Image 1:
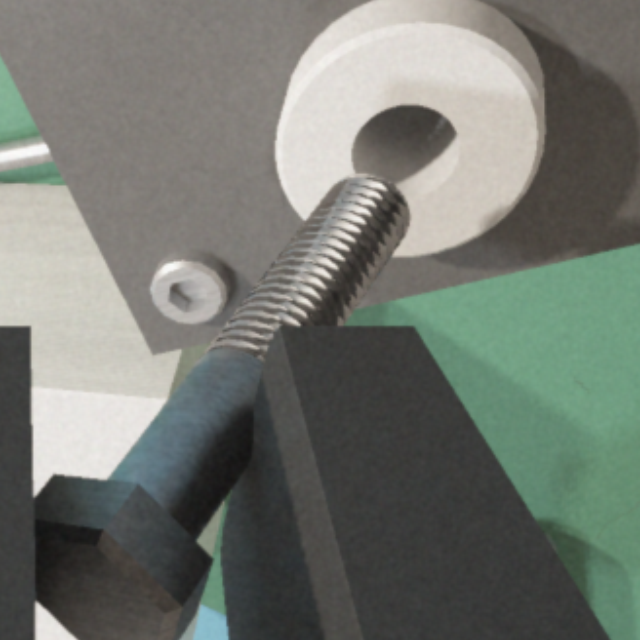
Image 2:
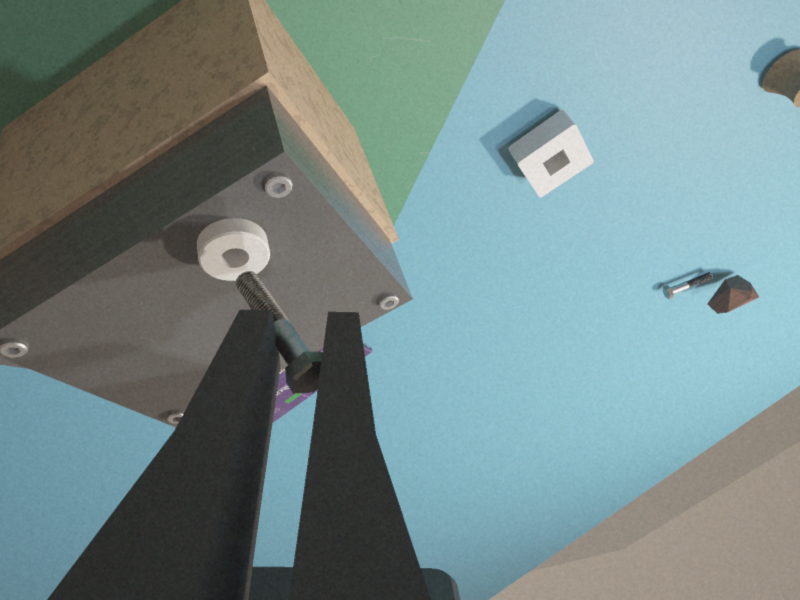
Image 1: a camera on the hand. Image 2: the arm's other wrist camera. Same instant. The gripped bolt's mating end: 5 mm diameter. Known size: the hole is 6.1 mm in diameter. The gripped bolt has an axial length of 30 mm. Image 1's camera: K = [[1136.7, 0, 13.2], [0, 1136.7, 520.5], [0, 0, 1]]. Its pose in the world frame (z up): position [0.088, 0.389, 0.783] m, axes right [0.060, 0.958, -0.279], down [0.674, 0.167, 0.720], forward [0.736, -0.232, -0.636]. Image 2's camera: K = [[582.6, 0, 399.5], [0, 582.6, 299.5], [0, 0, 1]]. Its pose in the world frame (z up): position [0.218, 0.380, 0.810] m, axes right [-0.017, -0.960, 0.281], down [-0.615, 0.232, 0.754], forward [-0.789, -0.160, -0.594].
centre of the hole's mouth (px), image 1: (404,153)
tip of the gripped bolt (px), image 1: (368,211)
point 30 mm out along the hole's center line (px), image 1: (361,518)
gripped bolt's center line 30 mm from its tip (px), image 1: (90,593)
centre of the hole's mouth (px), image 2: (235,258)
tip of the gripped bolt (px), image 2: (246,279)
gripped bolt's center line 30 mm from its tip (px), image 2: (312,378)
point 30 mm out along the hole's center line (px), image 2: (253,372)
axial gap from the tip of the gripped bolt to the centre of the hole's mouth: 7 mm
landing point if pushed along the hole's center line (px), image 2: (242,257)
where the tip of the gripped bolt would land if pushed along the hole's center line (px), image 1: (377,149)
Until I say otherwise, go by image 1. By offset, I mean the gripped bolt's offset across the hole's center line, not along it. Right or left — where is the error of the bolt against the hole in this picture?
Left
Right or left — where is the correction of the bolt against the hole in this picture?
Right
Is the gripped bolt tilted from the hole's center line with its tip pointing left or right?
right
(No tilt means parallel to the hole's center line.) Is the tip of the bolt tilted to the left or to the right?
The tip is tilted to the right.
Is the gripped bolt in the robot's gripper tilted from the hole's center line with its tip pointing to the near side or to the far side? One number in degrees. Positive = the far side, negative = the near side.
-2
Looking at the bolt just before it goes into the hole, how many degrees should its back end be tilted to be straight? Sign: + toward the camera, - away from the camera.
+2°
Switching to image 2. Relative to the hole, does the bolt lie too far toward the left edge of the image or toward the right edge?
It lies too far toward the right edge.
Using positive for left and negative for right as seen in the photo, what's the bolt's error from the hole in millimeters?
-2 mm
